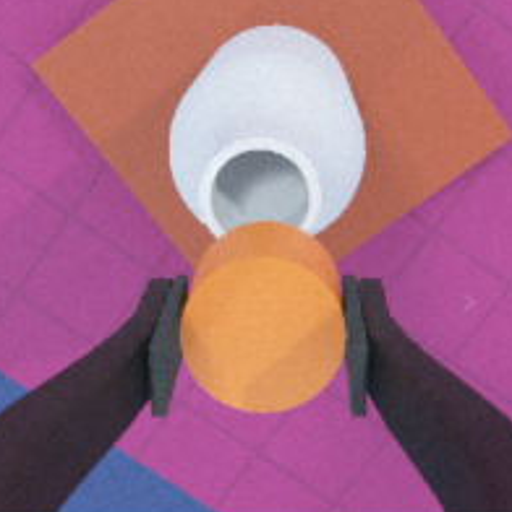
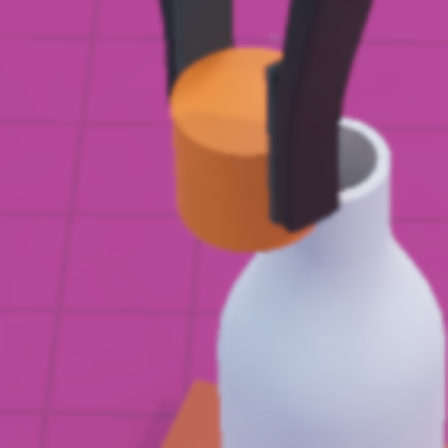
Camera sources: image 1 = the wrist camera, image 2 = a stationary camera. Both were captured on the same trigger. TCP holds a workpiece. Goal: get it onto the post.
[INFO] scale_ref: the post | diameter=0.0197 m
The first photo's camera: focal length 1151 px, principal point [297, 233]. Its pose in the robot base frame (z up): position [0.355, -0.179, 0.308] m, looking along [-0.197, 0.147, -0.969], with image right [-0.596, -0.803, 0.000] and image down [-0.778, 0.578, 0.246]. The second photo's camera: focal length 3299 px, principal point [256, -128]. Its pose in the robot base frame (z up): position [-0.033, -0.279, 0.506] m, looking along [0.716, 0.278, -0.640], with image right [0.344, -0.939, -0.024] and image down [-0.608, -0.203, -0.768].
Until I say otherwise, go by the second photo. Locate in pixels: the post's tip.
[329, 157]
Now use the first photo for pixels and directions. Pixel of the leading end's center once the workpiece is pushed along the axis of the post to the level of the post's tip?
[266, 291]
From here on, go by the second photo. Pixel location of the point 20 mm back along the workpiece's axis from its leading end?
[248, 110]
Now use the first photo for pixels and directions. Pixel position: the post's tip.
[260, 198]
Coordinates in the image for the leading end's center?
[266, 291]
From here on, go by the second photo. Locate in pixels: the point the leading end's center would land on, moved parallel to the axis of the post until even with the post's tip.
[251, 200]
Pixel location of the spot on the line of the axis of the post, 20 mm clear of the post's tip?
[327, 68]
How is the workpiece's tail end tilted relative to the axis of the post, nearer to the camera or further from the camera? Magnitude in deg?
0 degrees
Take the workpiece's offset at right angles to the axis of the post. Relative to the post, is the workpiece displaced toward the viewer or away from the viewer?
Toward the viewer
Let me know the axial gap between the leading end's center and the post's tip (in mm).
0.1 mm
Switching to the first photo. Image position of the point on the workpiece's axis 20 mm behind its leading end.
[263, 331]
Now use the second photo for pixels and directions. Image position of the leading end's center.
[251, 200]
